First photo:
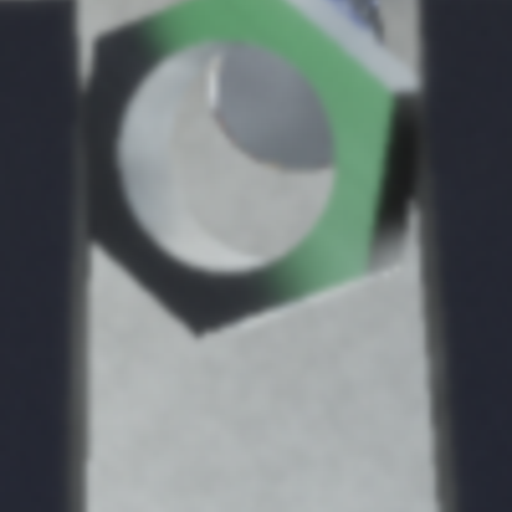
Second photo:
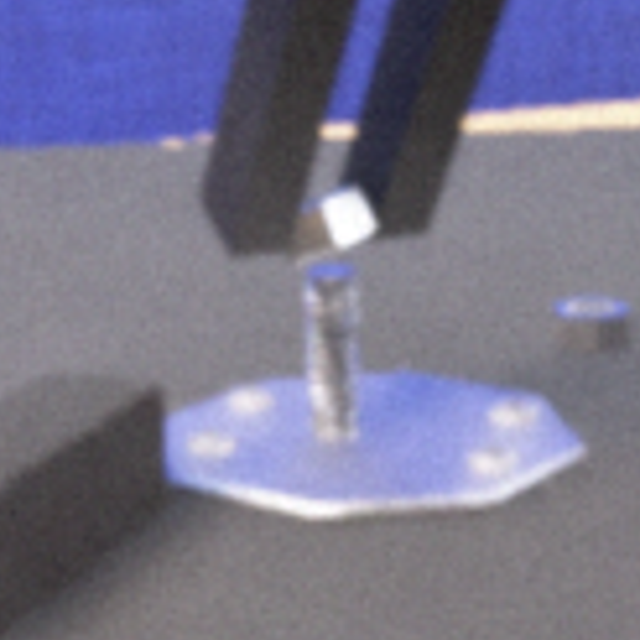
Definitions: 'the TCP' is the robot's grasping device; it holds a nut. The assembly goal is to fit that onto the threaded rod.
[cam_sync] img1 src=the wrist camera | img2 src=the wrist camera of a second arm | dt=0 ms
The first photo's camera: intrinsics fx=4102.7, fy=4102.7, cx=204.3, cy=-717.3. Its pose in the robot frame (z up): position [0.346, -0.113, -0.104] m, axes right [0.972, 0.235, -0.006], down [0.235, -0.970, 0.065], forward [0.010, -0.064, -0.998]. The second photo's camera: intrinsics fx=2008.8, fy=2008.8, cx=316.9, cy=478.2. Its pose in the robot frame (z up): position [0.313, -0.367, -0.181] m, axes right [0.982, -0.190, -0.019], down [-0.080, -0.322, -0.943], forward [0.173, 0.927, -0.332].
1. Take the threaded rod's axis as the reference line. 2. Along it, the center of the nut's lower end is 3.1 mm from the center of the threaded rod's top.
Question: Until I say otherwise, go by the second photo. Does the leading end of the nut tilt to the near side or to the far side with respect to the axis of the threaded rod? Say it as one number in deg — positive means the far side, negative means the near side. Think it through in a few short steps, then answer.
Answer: If it were straight, the nut would be seen about 77° from end-on
It's seen about 83° from end-on
Its back end leans 83 - 77 = 6° to the far side, so its leading end points to the near side
=> -6
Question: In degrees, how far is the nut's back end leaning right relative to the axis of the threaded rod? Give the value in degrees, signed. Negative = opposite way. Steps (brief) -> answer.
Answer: Leading end at [328, 246]
10 mm back along its center line: [296, 163]
If it were straight, that would be at [327, 158]
The difference has a component of 31.4 px left
At about 8.95 px/mm, that's 31.4 / 8.95 = 3.5 mm
Its back end leans asin(3.5 / 10) = 20° that way, so its leading end points right
=> -20
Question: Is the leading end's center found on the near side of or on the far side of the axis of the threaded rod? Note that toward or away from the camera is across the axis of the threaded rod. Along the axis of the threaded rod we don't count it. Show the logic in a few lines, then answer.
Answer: The second photo: leading end at [328, 246], threaded rod at [331, 270]
The first photo: leading end at [272, 149], threaded rod at [299, 86]
Let g be the gap along the axis, d the offset away from the second photo's camera, and s the offset to the right in the second photo
s ≈ -0.3 mm
In the second photo it looks 2.6 mm out along the axis: 0.97 g + 0.23 d = 2.6
In the first photo it looks 1.9 mm out along the axis: 0.26 g - 0.85 d + 0.46 s = 1.9
Solving: g = 3.0 mm, d = -1.5 mm
=> Near side
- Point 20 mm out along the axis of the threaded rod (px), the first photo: [311, 275]
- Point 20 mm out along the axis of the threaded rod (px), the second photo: [328, 93]
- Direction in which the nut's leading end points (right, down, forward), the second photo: [0.37, 0.90, 0.22]
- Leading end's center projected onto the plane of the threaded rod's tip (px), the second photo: [329, 273]
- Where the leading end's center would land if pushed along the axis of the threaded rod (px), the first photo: [271, 123]
